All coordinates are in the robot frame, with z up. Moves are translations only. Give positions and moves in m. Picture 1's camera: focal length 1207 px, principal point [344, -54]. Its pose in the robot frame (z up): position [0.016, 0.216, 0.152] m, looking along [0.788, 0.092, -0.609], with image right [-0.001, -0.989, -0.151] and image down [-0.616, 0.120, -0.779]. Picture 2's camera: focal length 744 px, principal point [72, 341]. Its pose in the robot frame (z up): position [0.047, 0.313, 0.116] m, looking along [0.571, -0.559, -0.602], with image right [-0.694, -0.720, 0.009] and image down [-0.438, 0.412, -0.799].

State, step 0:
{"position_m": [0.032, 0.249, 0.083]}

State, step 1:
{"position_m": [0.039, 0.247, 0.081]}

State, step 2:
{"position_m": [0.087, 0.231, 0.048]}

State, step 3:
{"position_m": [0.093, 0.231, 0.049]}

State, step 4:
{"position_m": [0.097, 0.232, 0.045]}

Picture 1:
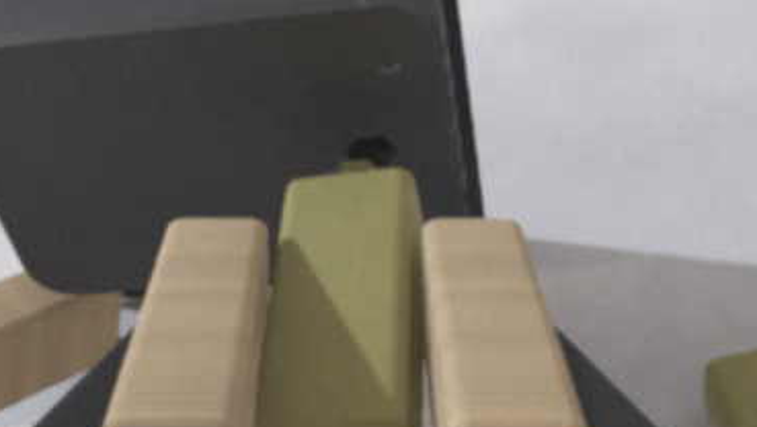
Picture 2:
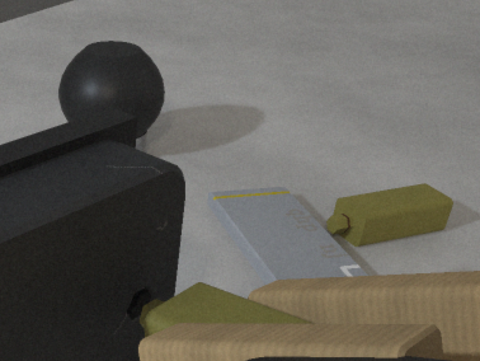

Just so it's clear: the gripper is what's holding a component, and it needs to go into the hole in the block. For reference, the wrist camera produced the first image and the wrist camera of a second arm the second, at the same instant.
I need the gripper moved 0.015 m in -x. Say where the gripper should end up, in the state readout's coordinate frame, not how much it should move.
[0.082, 0.232, 0.045]

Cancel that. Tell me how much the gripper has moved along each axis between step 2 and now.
[0.010, 0.001, -0.003]

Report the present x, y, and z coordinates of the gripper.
[0.097, 0.232, 0.045]
